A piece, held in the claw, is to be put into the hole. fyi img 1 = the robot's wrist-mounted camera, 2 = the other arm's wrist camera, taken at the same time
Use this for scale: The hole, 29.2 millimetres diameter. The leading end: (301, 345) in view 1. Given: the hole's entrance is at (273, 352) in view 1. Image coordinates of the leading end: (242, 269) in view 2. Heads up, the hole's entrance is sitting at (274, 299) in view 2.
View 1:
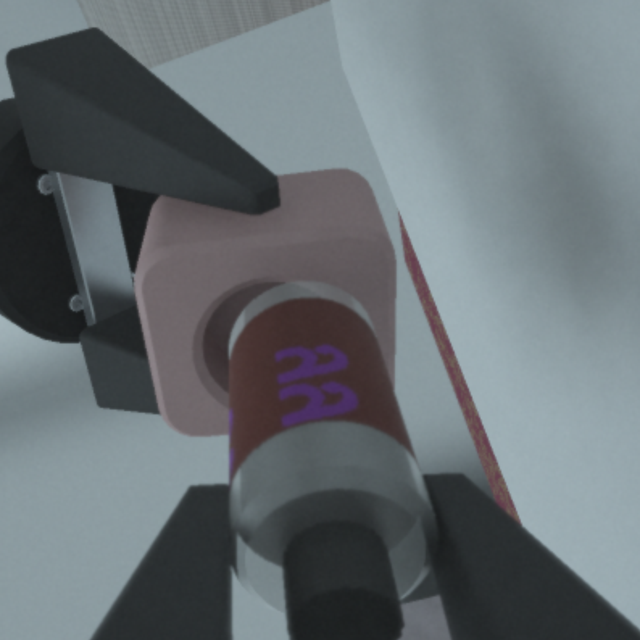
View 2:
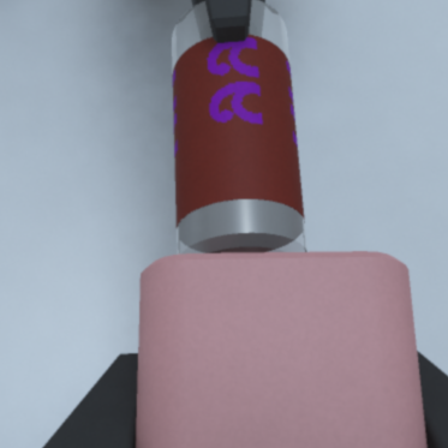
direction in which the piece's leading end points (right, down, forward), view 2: [0.04, 0.96, -0.29]
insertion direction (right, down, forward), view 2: [0.01, 0.96, -0.27]
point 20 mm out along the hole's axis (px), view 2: (271, 207)
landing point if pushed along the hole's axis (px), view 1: (298, 323)
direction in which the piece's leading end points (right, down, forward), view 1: [0.01, -0.60, 0.80]
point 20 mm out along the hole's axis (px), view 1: (276, 406)
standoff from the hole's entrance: 8.5 mm

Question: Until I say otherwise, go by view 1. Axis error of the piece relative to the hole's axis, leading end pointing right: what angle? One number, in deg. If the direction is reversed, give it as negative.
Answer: -1

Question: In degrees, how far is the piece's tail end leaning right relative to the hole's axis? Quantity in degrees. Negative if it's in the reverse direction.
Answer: +1

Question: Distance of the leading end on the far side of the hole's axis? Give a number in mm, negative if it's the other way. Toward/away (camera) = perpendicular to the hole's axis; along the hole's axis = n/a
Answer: -5.9

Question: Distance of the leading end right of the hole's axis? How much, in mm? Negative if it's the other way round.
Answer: +5.6

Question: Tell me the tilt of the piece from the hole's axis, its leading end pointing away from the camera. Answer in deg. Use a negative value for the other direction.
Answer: +2

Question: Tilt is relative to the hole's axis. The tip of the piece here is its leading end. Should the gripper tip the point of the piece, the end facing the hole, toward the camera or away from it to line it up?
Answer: Toward the camera
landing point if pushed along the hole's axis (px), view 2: (243, 308)
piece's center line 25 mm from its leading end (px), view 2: (236, 165)
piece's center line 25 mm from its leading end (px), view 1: (312, 415)
